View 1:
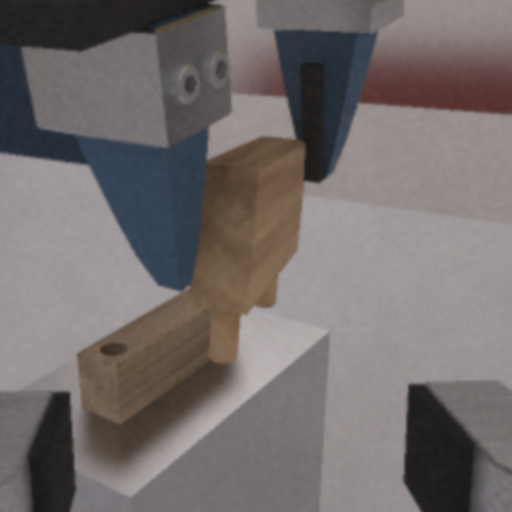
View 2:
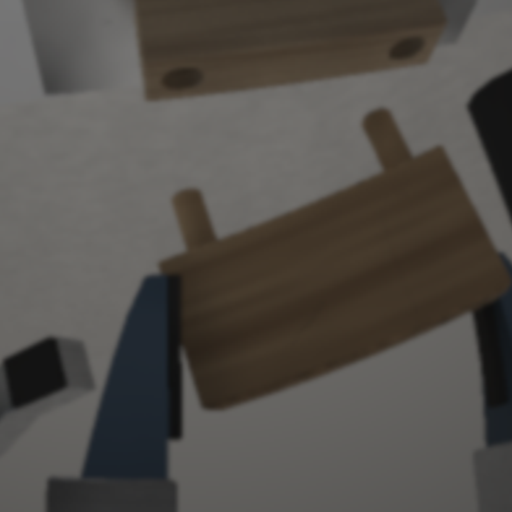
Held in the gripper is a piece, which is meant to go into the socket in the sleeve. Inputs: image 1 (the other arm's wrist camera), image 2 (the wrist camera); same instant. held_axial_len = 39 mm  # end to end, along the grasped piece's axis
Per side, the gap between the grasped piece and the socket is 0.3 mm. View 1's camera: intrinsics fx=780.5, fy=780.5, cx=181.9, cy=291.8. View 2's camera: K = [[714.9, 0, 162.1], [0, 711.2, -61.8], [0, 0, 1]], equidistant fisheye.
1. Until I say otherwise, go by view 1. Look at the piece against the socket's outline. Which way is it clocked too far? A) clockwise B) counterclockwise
B
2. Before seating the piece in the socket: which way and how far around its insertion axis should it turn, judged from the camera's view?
clockwise 18.0°
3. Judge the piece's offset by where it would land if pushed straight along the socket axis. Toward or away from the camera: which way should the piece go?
Away from the camera
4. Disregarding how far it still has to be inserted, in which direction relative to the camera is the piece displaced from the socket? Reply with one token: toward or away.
toward
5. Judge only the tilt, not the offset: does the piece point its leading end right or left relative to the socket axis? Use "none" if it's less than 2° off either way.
Left
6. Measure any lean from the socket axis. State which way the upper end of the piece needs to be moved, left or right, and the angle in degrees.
Left, 4.2 degrees
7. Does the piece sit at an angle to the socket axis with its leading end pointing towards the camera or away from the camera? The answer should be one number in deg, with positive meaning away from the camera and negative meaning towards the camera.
-6.4
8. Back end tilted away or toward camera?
away
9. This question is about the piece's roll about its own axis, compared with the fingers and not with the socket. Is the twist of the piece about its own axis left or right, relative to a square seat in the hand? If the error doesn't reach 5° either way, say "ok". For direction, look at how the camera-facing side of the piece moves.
Right
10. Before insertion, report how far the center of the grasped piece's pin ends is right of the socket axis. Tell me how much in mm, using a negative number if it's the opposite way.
18.7
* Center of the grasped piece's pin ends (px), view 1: [245, 329]
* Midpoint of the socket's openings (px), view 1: [164, 318]
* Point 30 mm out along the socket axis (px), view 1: [159, 198]
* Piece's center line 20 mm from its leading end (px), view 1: [252, 242]
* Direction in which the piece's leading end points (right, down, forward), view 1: [-0.05, 0.95, 0.31]
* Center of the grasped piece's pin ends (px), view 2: [280, 156]
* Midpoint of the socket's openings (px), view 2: [299, 65]
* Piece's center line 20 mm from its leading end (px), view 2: [320, 254]
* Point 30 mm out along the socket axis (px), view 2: [350, 241]
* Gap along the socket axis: 4.0 mm
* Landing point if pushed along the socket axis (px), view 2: [275, 137]
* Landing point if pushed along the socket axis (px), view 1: [245, 345]
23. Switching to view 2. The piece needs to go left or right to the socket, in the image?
Right
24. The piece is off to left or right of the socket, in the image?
Left
